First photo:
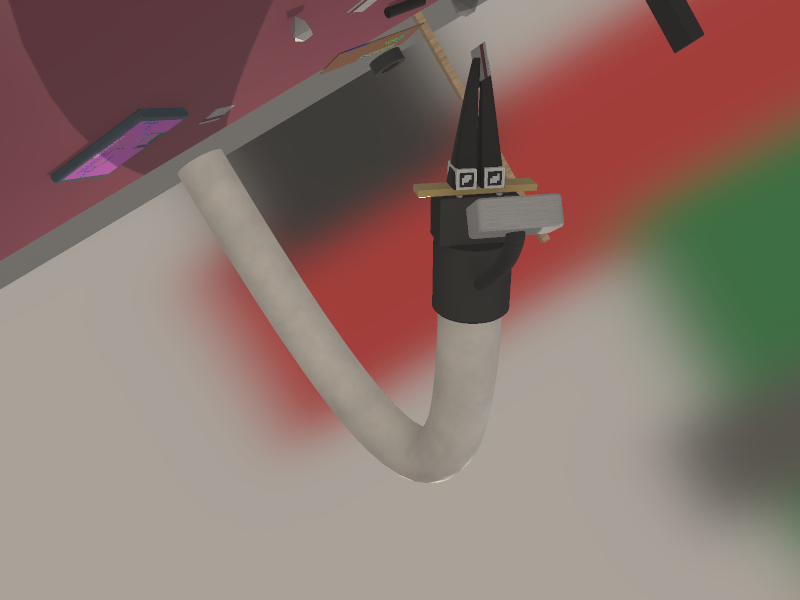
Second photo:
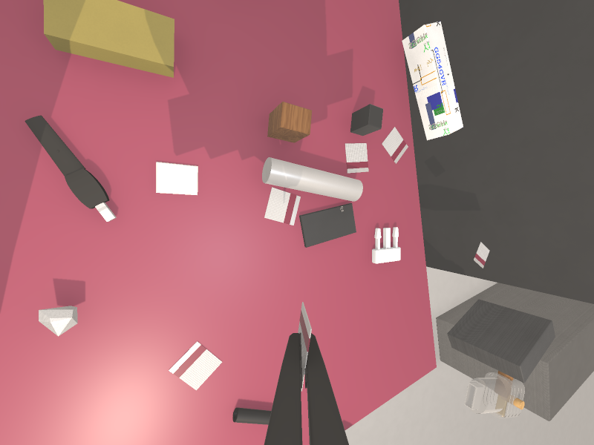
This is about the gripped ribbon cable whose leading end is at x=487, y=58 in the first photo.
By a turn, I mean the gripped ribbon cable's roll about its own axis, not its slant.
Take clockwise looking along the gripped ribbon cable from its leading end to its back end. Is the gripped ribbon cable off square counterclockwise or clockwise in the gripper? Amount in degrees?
6° counterclockwise
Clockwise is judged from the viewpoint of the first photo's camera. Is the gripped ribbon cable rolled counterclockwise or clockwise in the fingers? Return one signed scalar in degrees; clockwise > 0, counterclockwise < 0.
-6
